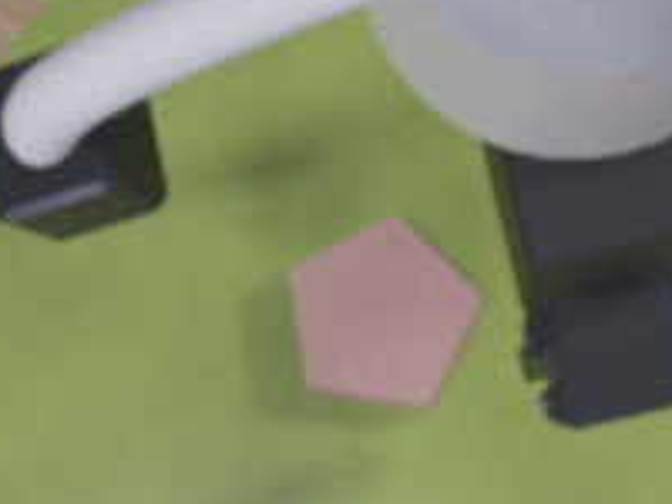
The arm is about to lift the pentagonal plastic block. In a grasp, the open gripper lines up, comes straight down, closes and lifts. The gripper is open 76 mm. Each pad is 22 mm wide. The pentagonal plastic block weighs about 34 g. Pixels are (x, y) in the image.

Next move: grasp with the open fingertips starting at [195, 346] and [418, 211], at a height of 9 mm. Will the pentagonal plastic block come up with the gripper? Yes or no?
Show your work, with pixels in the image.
Way in: clear.
The fingers overlap it by 10 mm from their tips.
Width at the pads: 40 mm
Once gripped, the pads press on it about 20° from head-on.
Weight: about 34 g
Center of mass: [381, 319], 19 mm horizontally from the middle of where it's gripped
The pads can hold that.
Answer: Yes
